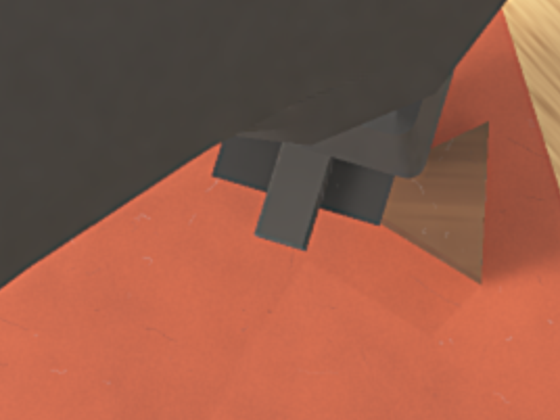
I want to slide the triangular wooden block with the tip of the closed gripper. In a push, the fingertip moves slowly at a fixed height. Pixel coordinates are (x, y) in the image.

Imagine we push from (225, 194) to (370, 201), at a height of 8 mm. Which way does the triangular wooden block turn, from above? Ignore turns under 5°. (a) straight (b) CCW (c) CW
a

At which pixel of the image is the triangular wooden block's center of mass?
(438, 202)

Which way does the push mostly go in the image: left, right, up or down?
right
